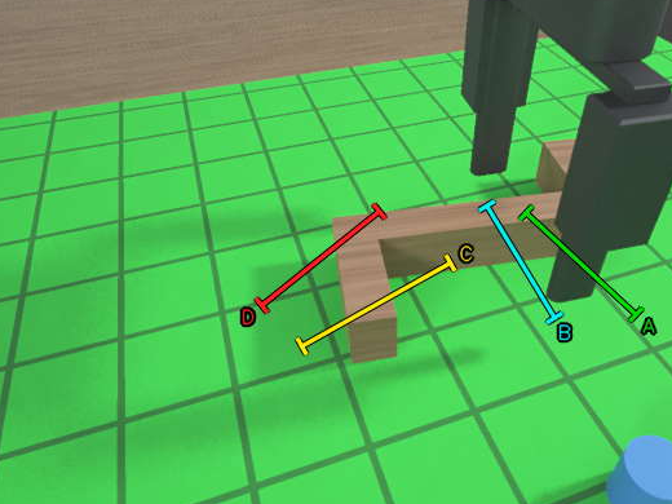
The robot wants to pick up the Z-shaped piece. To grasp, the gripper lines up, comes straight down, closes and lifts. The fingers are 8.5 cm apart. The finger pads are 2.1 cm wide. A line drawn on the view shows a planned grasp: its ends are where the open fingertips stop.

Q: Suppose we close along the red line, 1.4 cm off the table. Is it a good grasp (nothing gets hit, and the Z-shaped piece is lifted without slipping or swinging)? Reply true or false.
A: false
